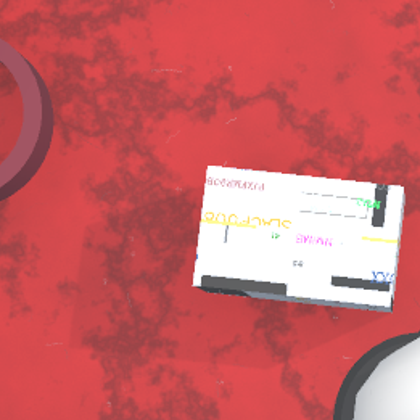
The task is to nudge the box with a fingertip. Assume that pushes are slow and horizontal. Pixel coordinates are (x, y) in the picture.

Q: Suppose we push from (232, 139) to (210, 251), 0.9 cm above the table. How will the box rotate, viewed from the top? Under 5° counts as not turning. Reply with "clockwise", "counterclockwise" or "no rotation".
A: counterclockwise
